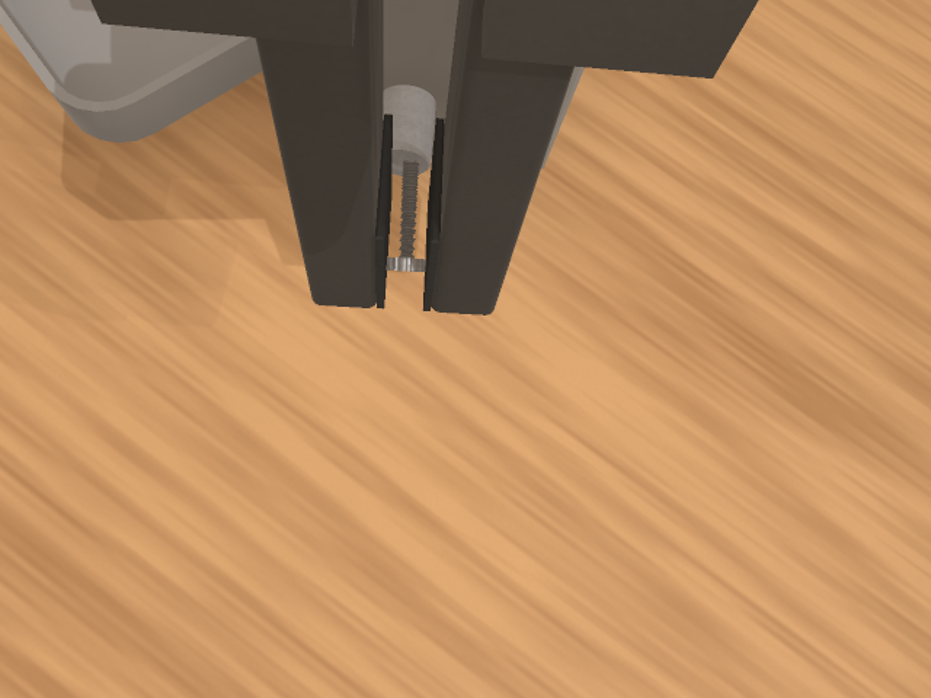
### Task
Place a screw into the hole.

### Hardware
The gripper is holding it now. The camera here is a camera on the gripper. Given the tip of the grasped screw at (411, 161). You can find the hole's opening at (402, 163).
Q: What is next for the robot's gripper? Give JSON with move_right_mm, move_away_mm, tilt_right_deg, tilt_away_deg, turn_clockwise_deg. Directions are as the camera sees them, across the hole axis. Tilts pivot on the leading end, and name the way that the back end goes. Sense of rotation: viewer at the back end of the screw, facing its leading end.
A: {"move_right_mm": -1.6, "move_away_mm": 5.5, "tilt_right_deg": -3, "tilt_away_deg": -20, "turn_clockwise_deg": 0}
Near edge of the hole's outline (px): (402, 157)
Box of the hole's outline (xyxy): [389, 157, 414, 169]
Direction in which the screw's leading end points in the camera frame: [0.05, -0.99, -0.10]
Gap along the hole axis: 2.4 mm
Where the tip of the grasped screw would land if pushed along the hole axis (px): (412, 149)
